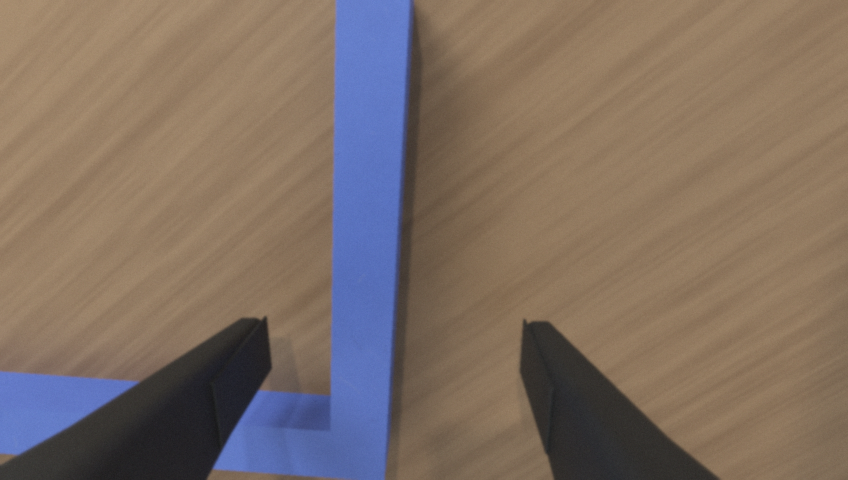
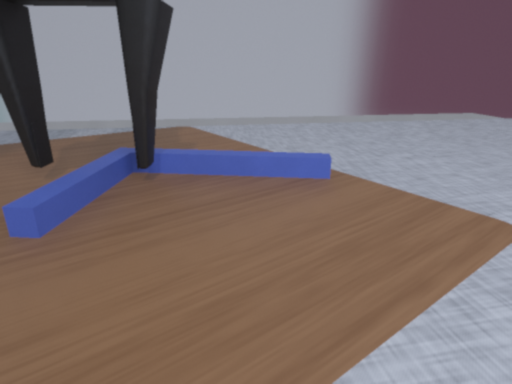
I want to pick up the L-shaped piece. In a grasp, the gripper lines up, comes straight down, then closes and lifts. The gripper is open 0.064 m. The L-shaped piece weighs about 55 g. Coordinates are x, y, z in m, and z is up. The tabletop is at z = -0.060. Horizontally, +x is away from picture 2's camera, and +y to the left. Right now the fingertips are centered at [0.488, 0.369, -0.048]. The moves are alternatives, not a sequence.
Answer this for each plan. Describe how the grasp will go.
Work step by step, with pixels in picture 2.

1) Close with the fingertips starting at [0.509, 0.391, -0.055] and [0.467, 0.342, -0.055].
Open fingertips: [78, 166] and [123, 185]
Their height above the table: 0.005 m
Way in: clear.
The fingers overlap it by 0.010 m from their tips.
Width at the pads: 0.028 m
Once gripped, the pads press on it head-on.
Weight: about 55 g
Center of mass: [173, 170], 0.046 m horizontally from the middle of where it's gripped
The pads can hold that.
Answer: It's held firmly, and lifts cleanly.

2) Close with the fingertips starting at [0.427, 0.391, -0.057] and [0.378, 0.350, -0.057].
Open fingertips: [2, 212] and [19, 263]
Their height above the table: 0.003 m
Way in: clear.
The fingers overlap it by 0.012 m from their tips.
They meet a corner or a slope.
That's too steep for friction to hold.
Answer: It slips out as the fingers close.
